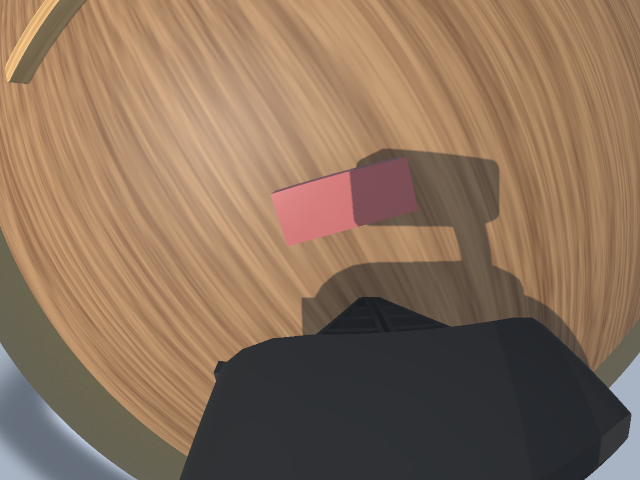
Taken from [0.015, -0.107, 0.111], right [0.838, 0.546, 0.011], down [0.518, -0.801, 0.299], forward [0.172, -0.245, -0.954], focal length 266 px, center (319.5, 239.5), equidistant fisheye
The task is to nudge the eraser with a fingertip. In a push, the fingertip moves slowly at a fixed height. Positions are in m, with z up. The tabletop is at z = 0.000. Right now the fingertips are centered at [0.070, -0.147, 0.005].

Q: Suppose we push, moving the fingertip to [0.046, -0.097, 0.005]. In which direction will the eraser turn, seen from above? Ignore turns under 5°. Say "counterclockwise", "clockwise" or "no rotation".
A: counterclockwise
